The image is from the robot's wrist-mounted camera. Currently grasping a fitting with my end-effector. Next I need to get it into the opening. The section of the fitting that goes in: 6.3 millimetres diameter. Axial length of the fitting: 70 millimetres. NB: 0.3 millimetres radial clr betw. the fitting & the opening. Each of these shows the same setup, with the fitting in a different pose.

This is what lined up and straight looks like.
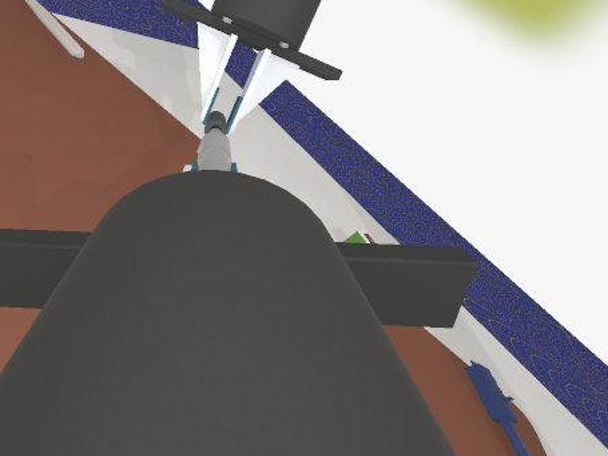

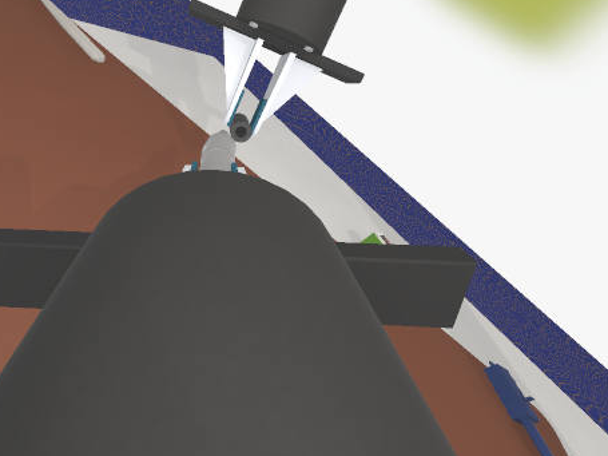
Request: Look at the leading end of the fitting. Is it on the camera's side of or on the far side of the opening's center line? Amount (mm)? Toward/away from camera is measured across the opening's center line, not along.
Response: Camera's side, 2.7 mm
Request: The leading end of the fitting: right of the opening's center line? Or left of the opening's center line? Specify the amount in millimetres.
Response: Left, 10.2 mm
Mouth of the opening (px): (241, 132)

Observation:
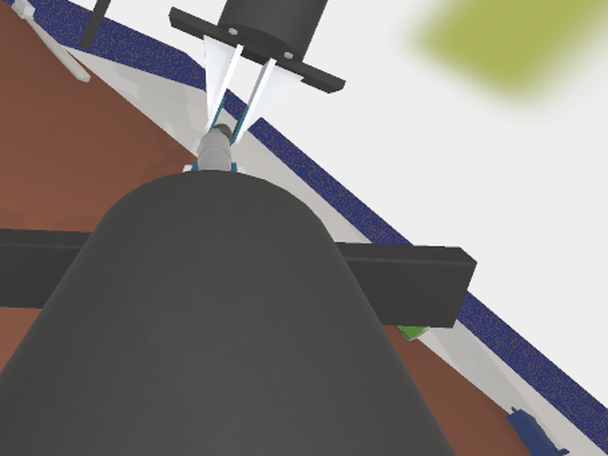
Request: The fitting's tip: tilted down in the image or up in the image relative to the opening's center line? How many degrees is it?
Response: Up, 9.6 degrees
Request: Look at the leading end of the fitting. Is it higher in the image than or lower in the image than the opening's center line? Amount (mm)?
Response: Higher, 3.1 mm
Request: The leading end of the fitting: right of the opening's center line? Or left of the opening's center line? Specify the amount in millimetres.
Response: Left, 3.8 mm
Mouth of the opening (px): (222, 138)

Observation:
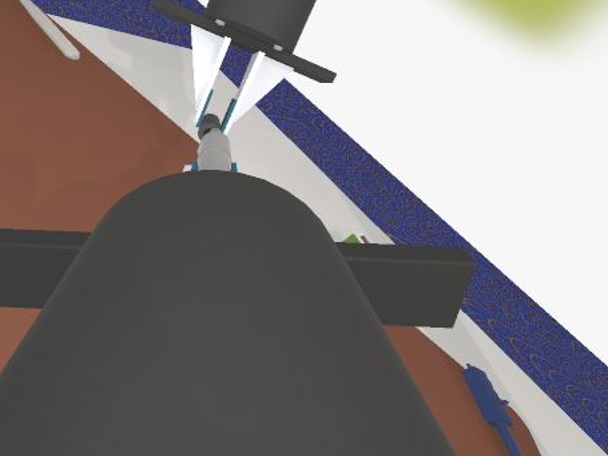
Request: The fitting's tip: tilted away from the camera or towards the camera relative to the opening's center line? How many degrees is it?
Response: 0.0 degrees
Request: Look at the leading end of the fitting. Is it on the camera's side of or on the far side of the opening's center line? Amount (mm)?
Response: Camera's side, 1.5 mm
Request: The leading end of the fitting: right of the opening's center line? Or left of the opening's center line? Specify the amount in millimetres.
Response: Right, 3.5 mm
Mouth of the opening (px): (209, 133)

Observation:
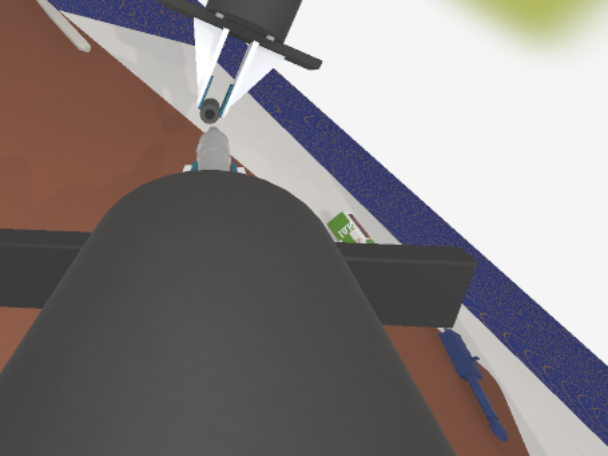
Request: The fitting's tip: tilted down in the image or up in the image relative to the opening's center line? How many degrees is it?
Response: Up, 1.2 degrees
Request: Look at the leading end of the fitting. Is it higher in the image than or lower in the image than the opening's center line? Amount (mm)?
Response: Lower, 2.7 mm
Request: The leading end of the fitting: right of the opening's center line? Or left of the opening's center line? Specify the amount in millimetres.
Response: Right, 3.0 mm
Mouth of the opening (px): (209, 114)

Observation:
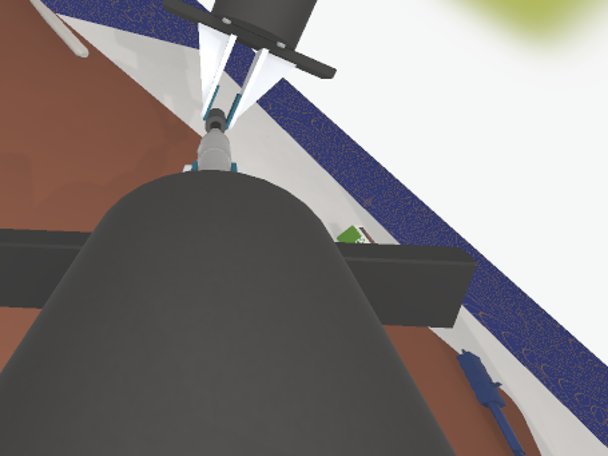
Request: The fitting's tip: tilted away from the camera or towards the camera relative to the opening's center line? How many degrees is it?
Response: Towards, 0.1 degrees
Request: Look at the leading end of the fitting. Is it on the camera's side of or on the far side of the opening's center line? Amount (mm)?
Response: 0.0 mm
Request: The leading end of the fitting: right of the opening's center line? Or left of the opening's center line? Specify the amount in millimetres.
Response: 0.0 mm
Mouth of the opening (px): (215, 126)

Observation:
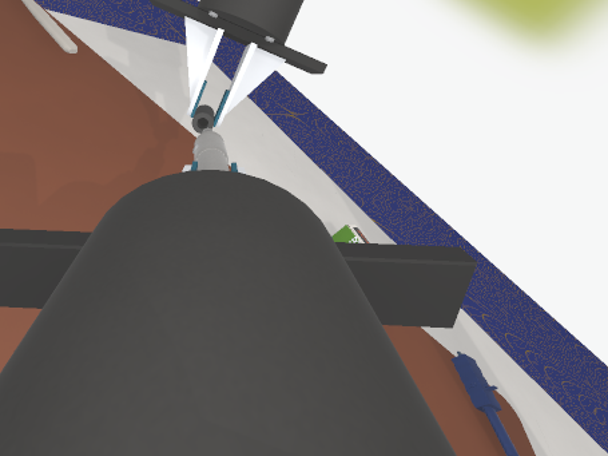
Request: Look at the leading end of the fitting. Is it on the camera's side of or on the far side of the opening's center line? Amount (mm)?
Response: Far side, 2.6 mm
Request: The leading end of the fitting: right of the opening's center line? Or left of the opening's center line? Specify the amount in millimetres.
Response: Right, 3.5 mm
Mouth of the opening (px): (202, 123)

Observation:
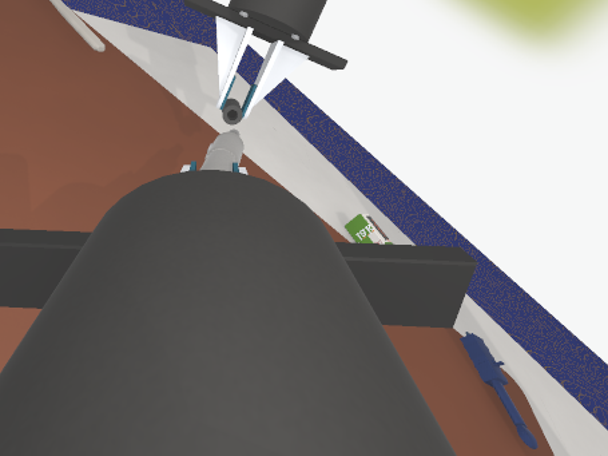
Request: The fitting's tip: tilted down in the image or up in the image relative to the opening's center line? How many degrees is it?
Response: Down, 0.3 degrees
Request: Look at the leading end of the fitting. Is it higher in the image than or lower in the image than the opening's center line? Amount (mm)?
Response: Lower, 4.7 mm
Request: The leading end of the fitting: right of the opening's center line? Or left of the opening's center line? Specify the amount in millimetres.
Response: 0.0 mm
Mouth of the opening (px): (232, 115)
